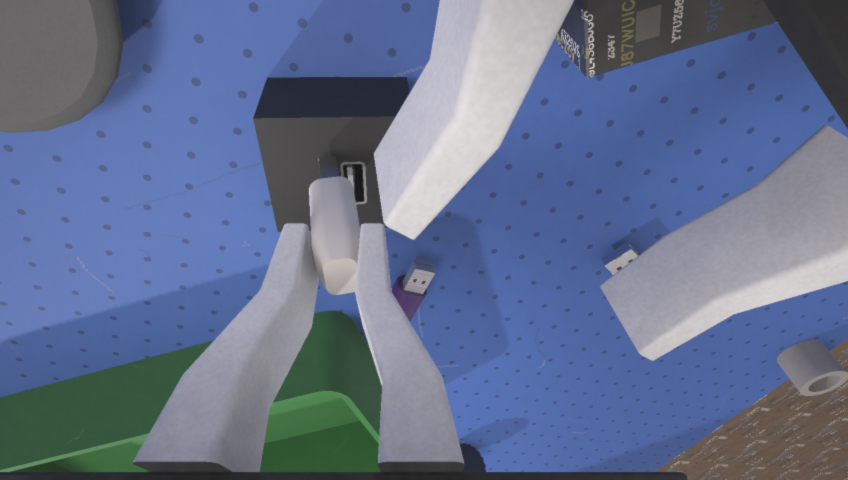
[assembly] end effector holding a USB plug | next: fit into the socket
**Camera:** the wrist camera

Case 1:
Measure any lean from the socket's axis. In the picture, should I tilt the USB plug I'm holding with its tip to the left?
No

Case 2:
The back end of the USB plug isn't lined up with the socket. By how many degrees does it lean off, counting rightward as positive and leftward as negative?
+6°

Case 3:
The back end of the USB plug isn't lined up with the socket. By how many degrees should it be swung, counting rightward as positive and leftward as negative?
-6°

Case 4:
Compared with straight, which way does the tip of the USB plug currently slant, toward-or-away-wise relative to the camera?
Away from the camera

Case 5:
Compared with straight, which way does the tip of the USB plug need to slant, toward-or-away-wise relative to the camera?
Toward the camera

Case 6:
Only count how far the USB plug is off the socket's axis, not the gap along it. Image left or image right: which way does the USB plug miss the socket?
Image left

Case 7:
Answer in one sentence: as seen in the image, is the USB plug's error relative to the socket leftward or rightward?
Its error is leftward.

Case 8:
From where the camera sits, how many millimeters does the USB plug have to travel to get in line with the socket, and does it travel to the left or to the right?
6.4 mm, to the right

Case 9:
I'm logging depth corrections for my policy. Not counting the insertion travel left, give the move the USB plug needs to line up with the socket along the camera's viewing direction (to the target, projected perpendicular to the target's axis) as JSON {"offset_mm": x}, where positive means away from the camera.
{"offset_mm": 3.3}

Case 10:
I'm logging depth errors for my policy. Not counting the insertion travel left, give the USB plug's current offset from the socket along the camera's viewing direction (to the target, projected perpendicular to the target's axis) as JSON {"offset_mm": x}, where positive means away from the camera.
{"offset_mm": -3.3}

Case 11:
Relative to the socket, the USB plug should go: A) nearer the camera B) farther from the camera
B
